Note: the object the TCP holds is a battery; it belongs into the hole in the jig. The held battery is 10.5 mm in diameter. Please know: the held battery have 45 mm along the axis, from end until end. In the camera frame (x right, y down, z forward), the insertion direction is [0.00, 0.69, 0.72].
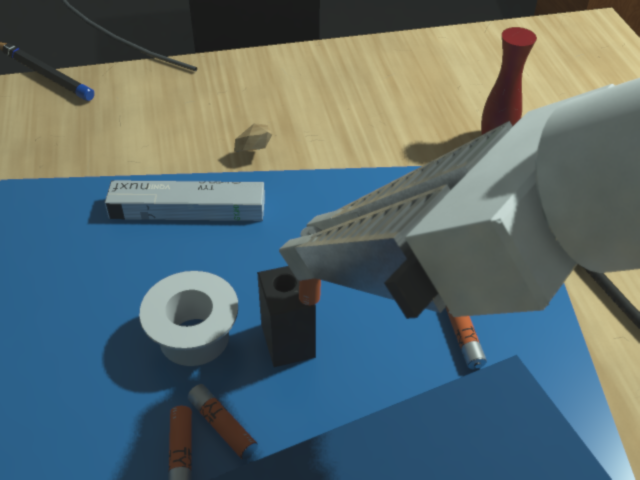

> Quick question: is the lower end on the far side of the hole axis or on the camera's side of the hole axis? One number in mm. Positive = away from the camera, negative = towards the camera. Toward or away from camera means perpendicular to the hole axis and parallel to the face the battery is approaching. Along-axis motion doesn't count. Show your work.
Lower end at [309, 297], hole at [284, 282]
Gap along the axis ≈ 0.4 mm
Pushed straight in, it lands at [309, 298]
Its miss has a component of 16.1 px towards the camera
Scale that way ≈ 1.54 px/mm
Offset = 16.1 / 1.54 = 10.5 mm
=> -10.5

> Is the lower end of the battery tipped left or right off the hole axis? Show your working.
Lower end at [309, 297]
30 mm back along its center line: [311, 255]
If it were straight, that would be at [309, 256]
The difference has a component of 1.9 px right
At about 2.14 px/mm, that's 1.9 / 2.14 = 0.9 mm
Its top leans asin(0.9 / 30) = 2° that way, so its lower end points left
=> Left

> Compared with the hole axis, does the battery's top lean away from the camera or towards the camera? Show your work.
If it were straight, the battery would be seen about 39° from end-on
It's seen about 42° from end-on
Its top leans 42 - 39 = 3° away from the camera, so its lower end points towards the camera
=> Away

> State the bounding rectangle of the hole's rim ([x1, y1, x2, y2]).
[272, 274, 295, 291]

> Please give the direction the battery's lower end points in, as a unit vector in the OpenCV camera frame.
[-0.03, 0.72, 0.69]
